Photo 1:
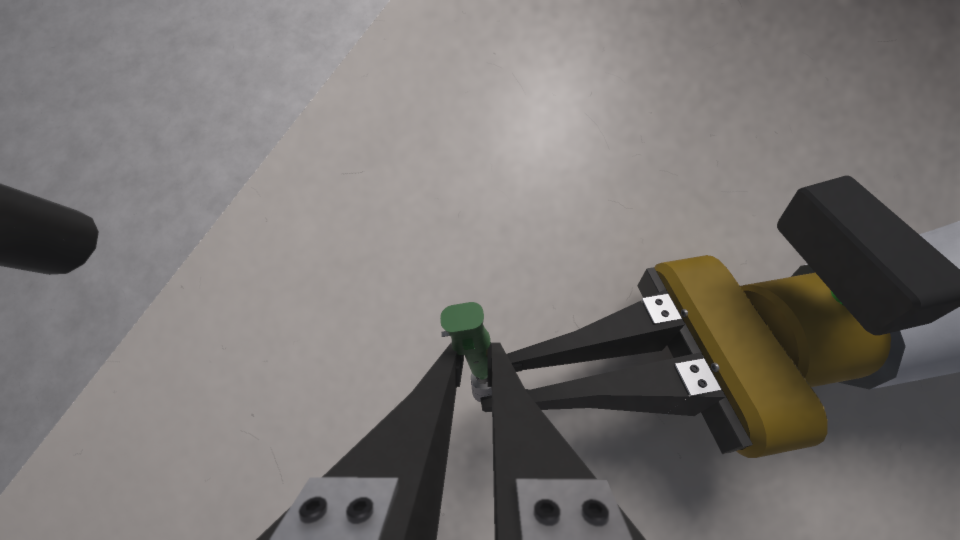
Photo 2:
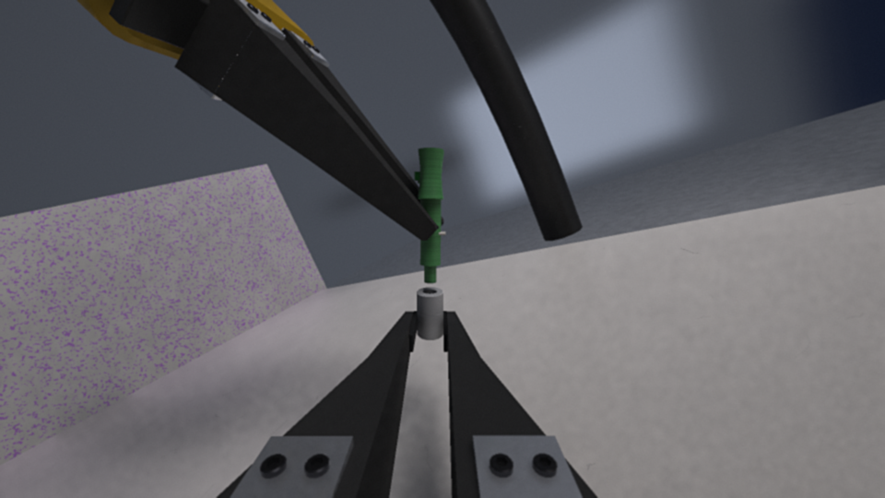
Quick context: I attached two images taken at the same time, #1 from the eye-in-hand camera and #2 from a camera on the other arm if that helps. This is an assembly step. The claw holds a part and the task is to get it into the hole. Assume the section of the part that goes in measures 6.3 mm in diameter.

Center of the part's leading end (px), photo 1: (482, 373)
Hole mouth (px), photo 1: (483, 377)
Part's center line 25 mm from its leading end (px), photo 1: (476, 355)
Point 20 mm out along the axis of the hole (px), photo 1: (482, 363)
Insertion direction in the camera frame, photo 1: [0.02, 0.59, 0.81]
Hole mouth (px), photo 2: (430, 291)
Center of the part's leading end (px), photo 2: (430, 282)
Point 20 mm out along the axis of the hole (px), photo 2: (429, 253)
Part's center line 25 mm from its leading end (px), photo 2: (430, 232)
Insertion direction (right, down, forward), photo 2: [0.00, 0.97, 0.22]
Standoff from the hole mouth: 4.8 mm
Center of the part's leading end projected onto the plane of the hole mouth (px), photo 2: (430, 291)
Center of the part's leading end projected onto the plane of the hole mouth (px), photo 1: (483, 377)
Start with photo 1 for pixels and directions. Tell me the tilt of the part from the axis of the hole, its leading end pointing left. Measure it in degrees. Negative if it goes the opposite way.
-7
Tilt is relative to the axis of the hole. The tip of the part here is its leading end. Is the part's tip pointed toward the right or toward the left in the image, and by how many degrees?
Toward the right, 7°
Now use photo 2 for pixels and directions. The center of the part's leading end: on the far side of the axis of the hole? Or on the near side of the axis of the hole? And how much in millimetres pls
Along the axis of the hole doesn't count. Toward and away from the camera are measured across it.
0.0 mm
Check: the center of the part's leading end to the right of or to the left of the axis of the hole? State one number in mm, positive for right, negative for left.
0.2
